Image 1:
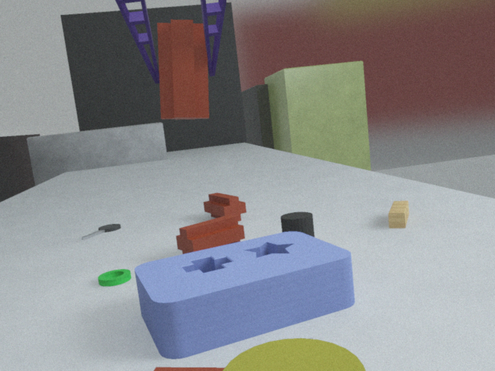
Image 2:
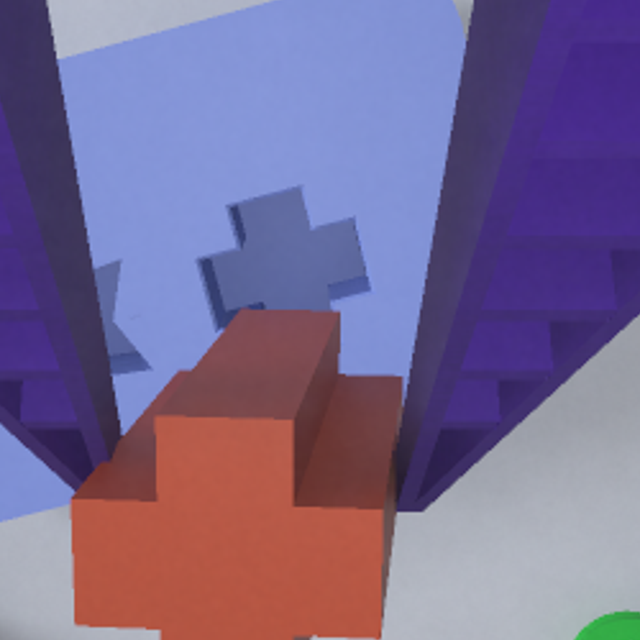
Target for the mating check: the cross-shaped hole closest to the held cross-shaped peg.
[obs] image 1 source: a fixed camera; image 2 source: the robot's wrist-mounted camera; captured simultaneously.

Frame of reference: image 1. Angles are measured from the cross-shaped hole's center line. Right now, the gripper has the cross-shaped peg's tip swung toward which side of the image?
Left
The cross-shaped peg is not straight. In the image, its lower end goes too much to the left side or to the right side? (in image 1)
left
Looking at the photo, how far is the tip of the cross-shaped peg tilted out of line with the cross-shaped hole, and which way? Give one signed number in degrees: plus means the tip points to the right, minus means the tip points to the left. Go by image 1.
-6°
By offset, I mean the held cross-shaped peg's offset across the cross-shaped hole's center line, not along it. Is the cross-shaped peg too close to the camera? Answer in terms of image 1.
No.
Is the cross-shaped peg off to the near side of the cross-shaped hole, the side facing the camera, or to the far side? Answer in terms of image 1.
far
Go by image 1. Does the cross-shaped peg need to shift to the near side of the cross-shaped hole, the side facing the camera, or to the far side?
near
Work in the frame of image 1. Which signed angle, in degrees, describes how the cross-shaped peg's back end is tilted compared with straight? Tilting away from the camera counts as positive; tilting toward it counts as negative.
+2°
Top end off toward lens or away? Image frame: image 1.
away
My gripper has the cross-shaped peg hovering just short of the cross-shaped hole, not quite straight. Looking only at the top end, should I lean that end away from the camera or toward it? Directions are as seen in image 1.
Toward the camera.
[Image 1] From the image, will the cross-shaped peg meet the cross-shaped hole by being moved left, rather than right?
No
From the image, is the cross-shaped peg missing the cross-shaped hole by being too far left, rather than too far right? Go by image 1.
Yes
